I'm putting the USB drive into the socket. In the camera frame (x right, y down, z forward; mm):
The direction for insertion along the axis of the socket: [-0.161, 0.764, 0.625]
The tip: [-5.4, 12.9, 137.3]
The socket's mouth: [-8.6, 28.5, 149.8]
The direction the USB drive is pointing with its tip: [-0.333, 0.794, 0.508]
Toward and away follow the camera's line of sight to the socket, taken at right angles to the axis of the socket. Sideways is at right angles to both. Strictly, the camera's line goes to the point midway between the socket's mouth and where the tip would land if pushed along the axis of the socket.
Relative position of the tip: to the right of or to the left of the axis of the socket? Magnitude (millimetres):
0.1 mm left
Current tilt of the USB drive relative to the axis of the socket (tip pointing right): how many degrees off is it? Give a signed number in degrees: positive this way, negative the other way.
-10
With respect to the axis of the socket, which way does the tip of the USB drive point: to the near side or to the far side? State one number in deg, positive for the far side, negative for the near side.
-7
